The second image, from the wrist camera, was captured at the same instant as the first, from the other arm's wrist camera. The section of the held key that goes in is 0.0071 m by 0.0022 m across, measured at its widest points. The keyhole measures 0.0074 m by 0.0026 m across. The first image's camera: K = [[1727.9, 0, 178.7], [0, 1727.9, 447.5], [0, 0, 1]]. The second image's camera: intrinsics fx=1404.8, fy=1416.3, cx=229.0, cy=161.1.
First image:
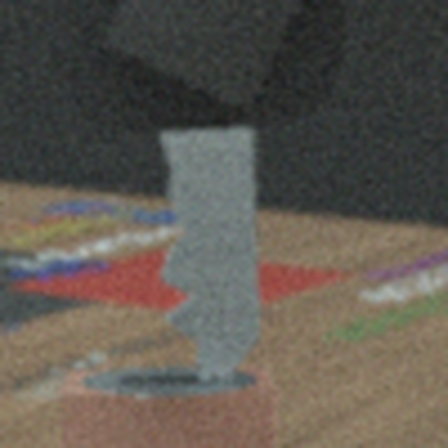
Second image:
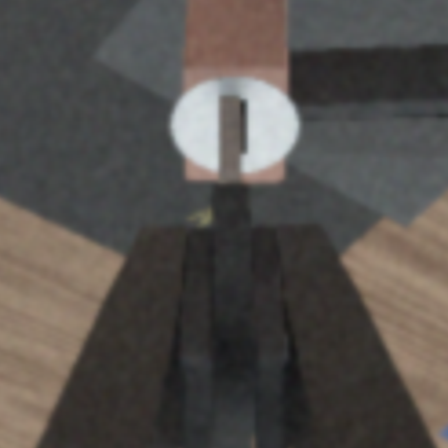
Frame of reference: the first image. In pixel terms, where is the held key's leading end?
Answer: (213, 376)

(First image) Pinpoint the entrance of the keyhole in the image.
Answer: (169, 380)

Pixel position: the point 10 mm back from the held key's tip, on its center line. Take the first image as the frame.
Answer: (207, 241)

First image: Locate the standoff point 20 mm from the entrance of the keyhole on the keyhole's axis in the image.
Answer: (166, 104)

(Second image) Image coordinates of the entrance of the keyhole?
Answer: (235, 126)

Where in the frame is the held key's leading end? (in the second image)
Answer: (229, 103)

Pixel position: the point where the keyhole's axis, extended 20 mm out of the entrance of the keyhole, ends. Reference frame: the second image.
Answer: (233, 268)

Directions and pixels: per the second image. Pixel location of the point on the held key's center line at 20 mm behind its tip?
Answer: (231, 250)

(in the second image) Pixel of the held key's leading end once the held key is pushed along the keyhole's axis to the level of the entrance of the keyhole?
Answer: (229, 102)

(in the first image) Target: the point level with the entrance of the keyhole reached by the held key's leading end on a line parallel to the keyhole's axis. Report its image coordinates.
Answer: (213, 378)

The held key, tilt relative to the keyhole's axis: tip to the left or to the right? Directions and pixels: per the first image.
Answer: Right

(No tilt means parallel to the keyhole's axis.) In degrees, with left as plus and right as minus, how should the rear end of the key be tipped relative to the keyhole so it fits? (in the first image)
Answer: -2°

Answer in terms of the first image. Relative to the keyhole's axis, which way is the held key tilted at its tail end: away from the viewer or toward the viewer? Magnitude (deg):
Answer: 1° toward

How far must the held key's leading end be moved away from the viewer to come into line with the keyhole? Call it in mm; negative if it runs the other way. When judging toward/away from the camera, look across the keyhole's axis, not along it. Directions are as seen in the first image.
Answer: -0.6

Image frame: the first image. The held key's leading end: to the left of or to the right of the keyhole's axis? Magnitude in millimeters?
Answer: 3.2 mm right

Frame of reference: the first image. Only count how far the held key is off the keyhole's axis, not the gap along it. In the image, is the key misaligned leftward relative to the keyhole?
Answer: No

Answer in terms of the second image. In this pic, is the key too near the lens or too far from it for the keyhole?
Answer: Too near
